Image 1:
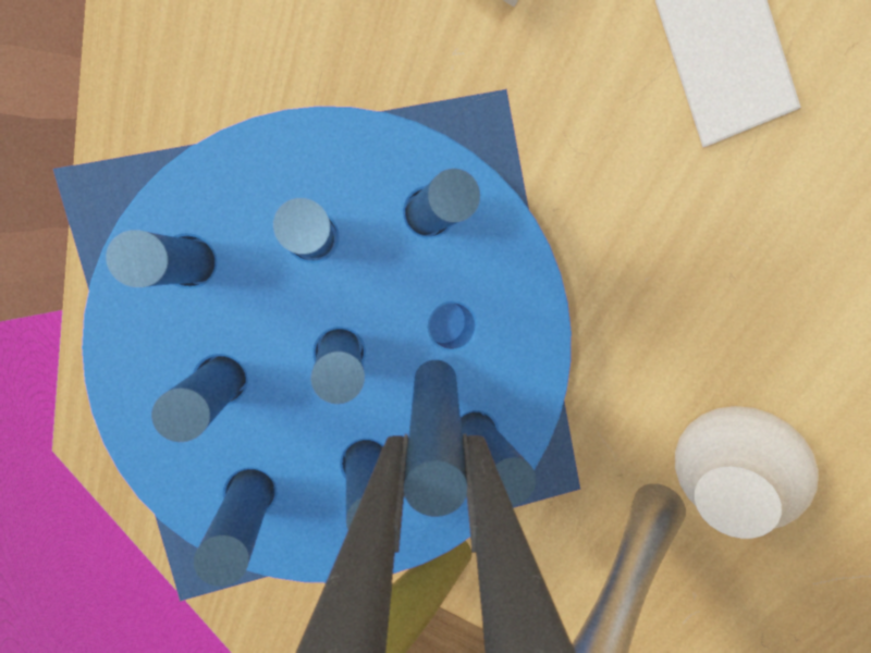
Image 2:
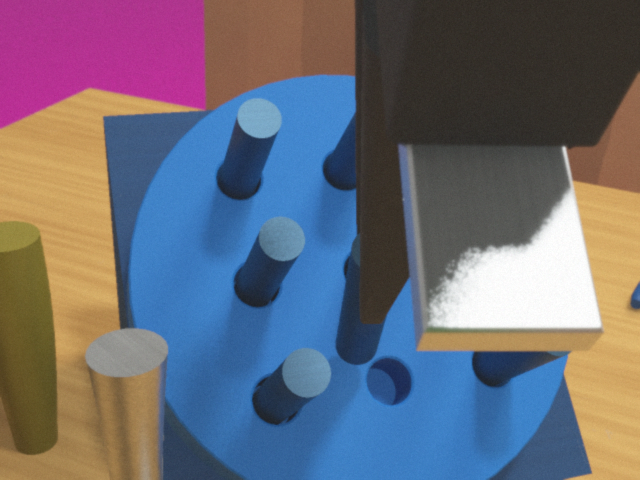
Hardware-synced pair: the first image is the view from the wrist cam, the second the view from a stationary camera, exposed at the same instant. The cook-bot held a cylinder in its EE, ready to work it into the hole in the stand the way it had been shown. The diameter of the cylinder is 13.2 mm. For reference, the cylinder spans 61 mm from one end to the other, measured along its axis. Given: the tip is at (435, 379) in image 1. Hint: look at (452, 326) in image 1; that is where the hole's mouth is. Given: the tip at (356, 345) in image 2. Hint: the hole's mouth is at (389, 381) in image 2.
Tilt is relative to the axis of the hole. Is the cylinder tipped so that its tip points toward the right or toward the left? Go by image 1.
Its tip points toward the right.
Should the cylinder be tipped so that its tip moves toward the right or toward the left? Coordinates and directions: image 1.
Its tip should move toward the left.
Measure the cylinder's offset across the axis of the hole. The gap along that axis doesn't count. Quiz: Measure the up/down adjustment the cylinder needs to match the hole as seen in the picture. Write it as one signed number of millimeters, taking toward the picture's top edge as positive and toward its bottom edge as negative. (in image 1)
+15.1 mm
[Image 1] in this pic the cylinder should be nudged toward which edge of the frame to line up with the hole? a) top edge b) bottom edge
a
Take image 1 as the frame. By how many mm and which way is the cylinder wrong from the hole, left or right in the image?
7.9 mm left
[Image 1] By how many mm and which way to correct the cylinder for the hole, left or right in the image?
7.9 mm right
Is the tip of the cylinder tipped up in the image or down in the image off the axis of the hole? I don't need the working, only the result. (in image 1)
up
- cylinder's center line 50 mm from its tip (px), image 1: (435, 462)
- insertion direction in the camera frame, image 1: [-0.16, -0.10, 0.98]
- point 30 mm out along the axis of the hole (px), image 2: (421, 362)
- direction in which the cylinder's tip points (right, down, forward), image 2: [-0.05, 0.51, 0.86]
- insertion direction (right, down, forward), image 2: [-0.24, 0.35, 0.90]
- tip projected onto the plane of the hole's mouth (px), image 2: (345, 354)
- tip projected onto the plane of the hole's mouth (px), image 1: (429, 371)
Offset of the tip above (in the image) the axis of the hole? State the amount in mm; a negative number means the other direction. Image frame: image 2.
8.1
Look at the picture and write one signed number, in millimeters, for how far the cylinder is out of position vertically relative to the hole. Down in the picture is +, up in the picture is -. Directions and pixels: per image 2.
-8.1 mm
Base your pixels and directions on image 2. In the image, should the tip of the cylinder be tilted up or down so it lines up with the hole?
up
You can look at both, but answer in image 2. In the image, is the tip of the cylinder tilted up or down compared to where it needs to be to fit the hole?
down
